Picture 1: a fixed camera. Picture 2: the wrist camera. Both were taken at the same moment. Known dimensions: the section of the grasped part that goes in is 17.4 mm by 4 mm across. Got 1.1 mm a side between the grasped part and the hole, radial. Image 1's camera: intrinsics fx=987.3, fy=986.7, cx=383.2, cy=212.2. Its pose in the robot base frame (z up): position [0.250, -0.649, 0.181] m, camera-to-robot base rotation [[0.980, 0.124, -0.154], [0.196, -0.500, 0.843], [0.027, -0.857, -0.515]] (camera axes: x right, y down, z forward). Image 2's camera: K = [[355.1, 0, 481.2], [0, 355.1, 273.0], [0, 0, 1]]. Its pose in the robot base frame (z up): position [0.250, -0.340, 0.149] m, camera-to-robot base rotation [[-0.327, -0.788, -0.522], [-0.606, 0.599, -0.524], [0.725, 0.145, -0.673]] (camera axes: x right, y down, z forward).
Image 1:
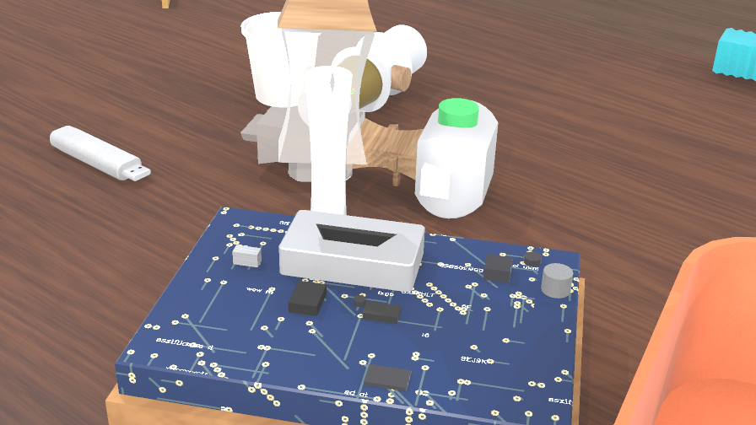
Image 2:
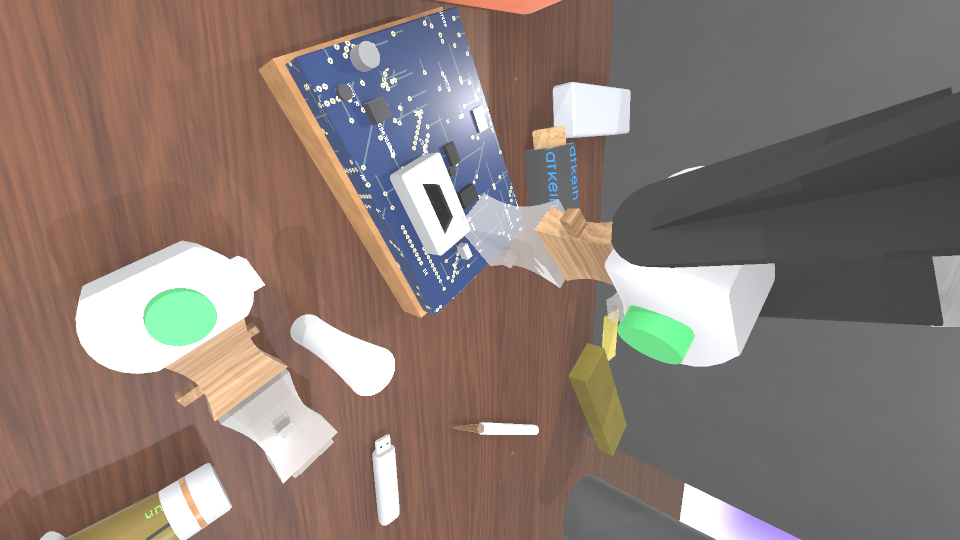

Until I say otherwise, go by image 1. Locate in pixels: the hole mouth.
[353, 235]
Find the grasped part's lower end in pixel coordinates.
[320, 179]
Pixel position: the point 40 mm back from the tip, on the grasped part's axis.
[326, 33]
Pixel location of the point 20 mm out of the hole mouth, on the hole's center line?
[354, 172]
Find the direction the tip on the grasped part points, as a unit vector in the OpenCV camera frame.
[-0.06, 0.92, 0.39]
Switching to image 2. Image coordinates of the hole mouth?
[440, 205]
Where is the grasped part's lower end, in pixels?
[474, 228]
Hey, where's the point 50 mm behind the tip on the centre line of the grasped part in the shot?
[581, 250]
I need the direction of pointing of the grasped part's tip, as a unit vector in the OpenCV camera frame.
[-0.63, -0.22, 0.74]
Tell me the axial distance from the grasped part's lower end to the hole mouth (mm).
16.2 mm
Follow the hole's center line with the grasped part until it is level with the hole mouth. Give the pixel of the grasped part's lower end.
[447, 226]
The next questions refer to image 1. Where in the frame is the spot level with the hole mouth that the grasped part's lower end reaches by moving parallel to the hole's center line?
[320, 230]
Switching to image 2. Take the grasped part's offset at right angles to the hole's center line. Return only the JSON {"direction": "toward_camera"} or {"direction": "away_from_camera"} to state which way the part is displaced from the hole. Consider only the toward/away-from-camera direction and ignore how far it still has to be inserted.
{"direction": "away_from_camera"}
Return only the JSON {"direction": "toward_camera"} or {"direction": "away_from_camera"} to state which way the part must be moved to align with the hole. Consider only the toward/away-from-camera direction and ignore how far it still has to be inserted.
{"direction": "toward_camera"}
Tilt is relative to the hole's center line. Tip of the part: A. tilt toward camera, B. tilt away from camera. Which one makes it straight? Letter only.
A
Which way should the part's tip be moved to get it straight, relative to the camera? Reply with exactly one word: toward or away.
toward
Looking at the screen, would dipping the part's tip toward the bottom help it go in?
Yes
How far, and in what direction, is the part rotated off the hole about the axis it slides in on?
17 degrees counterclockwise
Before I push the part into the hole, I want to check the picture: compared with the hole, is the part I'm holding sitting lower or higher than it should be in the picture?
lower
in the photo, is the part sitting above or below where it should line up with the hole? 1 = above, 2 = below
2
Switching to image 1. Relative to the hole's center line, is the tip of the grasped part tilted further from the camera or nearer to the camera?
Nearer
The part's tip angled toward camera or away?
toward
